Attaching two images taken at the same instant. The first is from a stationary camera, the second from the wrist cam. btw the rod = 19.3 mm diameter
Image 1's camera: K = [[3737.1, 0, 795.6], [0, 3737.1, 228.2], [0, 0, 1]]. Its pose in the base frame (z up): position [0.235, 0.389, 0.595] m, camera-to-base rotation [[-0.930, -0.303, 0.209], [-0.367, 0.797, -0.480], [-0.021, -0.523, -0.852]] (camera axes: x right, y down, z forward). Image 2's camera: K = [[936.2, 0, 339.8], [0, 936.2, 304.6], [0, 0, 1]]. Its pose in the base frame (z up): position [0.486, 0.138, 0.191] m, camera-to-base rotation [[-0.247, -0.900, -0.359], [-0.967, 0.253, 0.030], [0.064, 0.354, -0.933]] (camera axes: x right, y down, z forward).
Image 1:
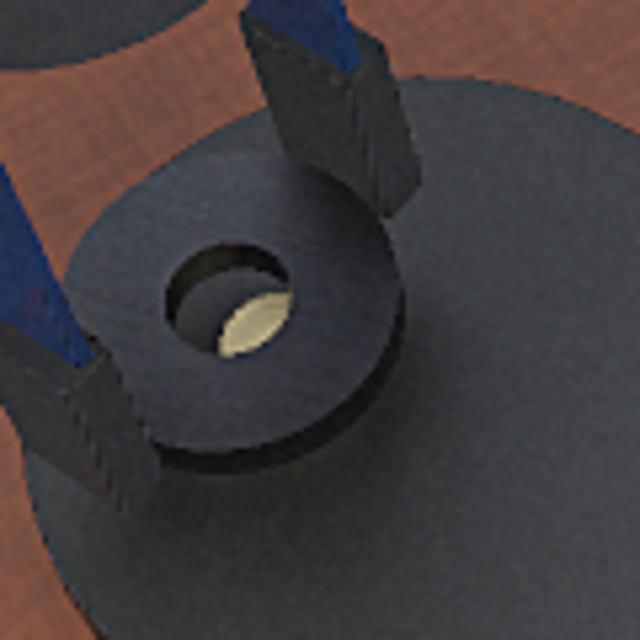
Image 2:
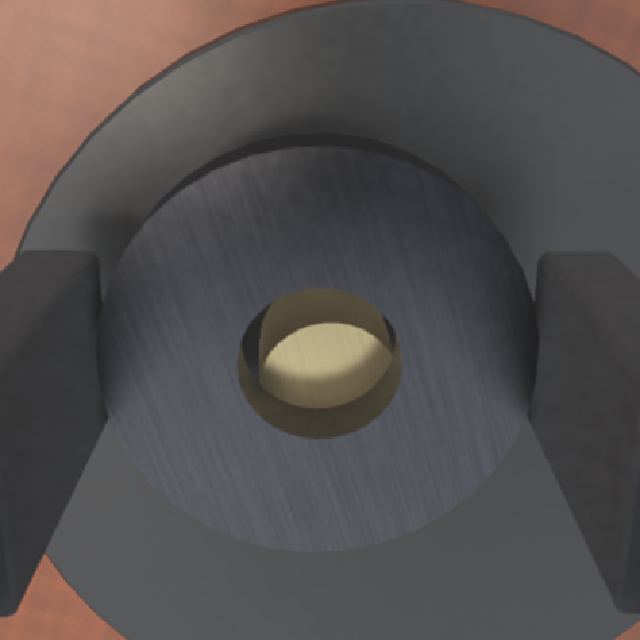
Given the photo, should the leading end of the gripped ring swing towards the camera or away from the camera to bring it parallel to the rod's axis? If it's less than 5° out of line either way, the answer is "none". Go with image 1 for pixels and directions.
none
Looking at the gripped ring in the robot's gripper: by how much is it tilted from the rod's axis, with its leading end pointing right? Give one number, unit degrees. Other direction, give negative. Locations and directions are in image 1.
+1.0
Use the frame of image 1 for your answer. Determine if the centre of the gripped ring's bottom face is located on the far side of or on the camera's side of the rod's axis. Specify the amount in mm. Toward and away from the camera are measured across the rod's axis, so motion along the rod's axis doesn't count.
5 mm to the far side
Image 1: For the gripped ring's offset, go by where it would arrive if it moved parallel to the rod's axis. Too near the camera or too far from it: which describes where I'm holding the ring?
Too far from it.
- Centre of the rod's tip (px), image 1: [280, 344]
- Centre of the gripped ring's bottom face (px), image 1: [237, 324]
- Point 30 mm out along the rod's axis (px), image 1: [253, 246]
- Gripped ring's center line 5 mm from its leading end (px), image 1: [232, 308]
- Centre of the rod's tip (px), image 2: [329, 389]
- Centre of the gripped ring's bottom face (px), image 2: [318, 338]
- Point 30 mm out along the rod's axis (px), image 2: [345, 514]
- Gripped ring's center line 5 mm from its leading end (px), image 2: [319, 354]
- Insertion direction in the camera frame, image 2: [-0.06, -0.35, 0.93]
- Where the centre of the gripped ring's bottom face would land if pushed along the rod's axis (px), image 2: [318, 336]
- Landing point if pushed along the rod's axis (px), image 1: [237, 326]
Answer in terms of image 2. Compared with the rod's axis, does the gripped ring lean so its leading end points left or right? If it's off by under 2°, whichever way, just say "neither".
neither
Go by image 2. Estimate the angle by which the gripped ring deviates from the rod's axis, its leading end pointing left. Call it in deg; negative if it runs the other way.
-1.3
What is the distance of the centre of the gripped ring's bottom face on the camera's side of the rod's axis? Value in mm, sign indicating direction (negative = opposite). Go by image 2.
+8
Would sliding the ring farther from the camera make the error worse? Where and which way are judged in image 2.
No
